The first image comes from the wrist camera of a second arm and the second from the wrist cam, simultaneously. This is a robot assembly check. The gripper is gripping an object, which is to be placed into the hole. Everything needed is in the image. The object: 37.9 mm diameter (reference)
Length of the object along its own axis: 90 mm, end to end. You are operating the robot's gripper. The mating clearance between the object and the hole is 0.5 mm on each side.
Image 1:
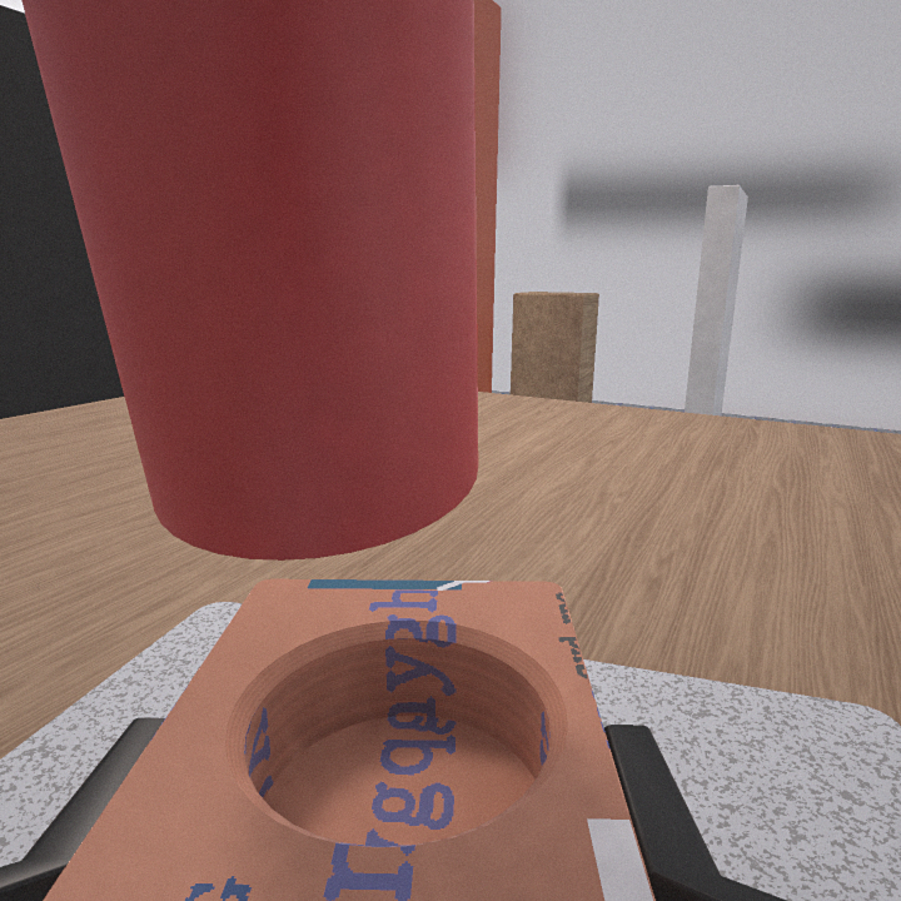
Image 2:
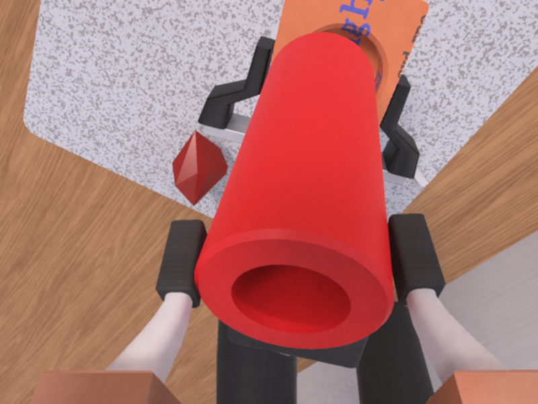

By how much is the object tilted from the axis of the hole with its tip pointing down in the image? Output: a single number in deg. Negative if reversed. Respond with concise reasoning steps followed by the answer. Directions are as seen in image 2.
Tip at [319, 86]
50 mm back along its center line: [307, 173]
If it were straight, that would be at [321, 146]
The difference has a component of 29.1 px down in the image
At about 3.5 px/mm, that's 29.1 / 3.5 = 8.3 mm
Its rear end leans asin(8.3 / 50) = 10° that way, so its tip points up in the image
Final answer: -10
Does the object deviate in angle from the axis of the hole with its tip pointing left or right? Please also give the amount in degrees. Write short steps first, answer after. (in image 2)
Tip at [319, 86]
50 mm back along its center line: [307, 173]
If it were straight, that would be at [321, 146]
The difference has a component of 11.9 px left
At about 3.92 px/mm, that's 11.9 / 3.92 = 3.0 mm
Its rear end leans asin(3.0 / 50) = 3° that way, so its tip points right
Final answer: Right, 3°
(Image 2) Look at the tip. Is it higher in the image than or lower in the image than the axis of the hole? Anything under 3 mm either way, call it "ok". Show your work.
Tip at [319, 86], hole at [337, 77]
Gap along the axis ≈ 31.2 mm
Pushed straight in, it lands at [318, 65]
Its miss has a component of 11.6 px up in the image
Scale that way ≈ 2.4 px/mm
Offset = 11.6 / 2.4 = 4.8 mm
Final answer: Higher
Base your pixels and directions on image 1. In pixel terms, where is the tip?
[321, 468]
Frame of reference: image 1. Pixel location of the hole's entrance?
[399, 706]
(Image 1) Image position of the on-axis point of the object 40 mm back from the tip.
[274, 92]
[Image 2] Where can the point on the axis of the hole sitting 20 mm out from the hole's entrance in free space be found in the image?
[339, 91]
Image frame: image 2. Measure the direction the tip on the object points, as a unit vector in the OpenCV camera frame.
[0.16, -0.67, 0.72]
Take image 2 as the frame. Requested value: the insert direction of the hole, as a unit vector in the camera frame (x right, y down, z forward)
[0.10, -0.55, 0.83]
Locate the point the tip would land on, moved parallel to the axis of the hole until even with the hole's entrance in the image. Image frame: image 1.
[334, 691]
